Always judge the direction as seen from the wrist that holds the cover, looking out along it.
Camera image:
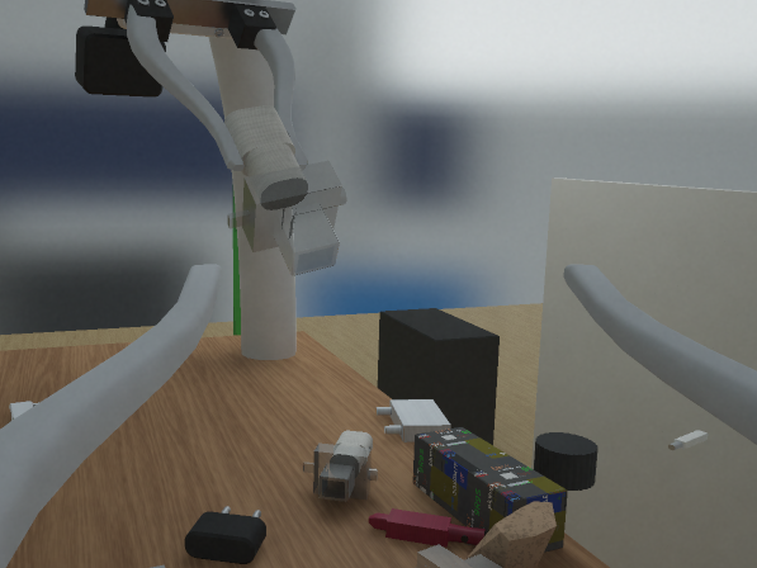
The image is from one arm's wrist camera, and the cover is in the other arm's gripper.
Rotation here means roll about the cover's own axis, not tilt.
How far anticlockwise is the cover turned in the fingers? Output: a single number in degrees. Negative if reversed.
-15.2
